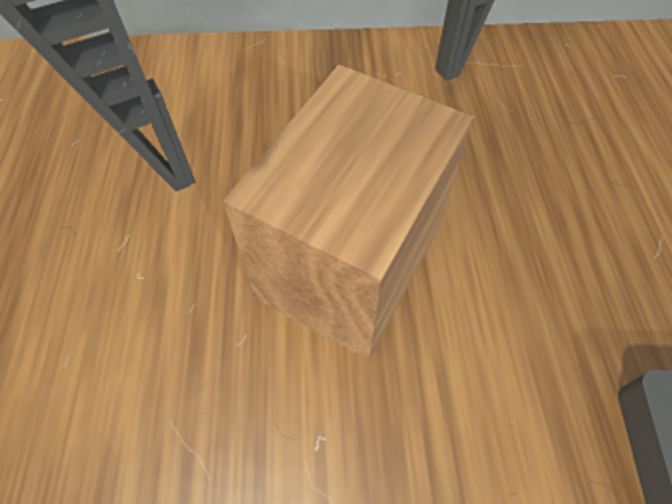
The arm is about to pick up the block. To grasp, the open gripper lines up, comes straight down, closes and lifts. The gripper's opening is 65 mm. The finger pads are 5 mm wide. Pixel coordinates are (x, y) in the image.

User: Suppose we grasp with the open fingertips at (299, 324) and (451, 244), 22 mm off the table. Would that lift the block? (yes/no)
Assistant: no
